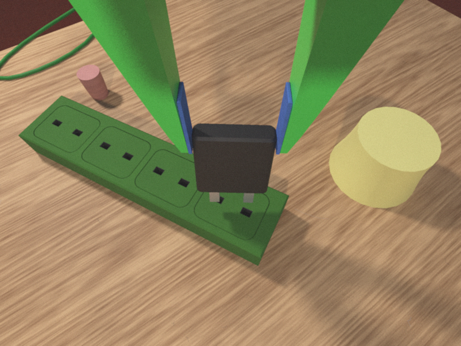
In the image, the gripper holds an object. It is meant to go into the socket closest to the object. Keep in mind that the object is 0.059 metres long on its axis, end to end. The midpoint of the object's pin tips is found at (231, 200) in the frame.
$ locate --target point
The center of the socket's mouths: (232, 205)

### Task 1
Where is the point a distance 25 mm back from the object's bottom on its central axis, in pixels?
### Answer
(232, 175)

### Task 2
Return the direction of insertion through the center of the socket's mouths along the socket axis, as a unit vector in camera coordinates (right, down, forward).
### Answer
[0.01, 0.49, 0.87]

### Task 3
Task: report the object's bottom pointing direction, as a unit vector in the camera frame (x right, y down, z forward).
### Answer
[-0.03, 0.67, 0.74]

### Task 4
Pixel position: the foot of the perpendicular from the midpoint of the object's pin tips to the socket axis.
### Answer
(232, 199)

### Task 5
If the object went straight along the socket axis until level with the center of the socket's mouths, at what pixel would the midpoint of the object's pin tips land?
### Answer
(231, 206)

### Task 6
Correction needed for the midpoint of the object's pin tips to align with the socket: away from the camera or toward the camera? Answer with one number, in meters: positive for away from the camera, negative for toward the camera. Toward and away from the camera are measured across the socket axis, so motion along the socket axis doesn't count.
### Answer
0.0008

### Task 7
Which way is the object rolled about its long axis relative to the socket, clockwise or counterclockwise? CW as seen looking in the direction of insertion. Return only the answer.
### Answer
counterclockwise

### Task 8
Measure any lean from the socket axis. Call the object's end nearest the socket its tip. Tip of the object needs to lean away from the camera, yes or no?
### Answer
Yes

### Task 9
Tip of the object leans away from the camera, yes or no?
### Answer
No

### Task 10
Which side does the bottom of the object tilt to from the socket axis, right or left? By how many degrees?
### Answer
1.9 deg left

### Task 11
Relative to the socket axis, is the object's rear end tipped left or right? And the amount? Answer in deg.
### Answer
1.9 deg right
